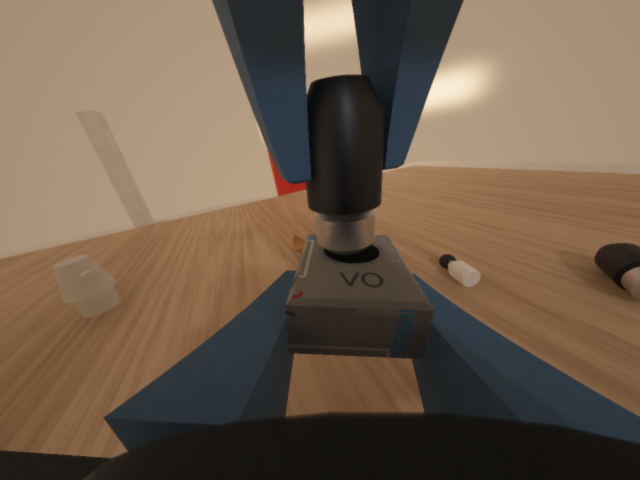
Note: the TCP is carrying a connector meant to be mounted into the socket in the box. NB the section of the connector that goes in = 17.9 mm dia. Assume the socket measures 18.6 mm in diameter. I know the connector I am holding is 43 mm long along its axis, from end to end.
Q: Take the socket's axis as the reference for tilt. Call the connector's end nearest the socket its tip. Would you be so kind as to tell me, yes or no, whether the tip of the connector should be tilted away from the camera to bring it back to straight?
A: No
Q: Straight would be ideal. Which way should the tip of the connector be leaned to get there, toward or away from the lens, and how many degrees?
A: Toward the lens, 5°
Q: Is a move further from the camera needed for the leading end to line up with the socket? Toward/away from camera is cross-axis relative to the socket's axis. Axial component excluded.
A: yes
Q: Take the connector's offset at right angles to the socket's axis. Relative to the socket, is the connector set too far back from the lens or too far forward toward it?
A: Too far forward toward the lens, 2.6 mm.
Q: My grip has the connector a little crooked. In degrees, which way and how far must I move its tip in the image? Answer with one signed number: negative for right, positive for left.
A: 4°
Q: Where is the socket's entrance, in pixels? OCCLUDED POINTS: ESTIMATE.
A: (351, 250)
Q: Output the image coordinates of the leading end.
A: (345, 244)
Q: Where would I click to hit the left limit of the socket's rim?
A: (323, 248)
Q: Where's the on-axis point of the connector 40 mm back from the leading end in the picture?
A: (340, 97)
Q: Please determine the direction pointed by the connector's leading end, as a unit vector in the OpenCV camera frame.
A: [0.08, 0.89, 0.44]
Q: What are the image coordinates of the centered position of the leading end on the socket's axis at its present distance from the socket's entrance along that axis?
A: (351, 241)
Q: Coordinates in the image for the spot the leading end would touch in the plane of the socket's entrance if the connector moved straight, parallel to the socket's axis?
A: (345, 253)
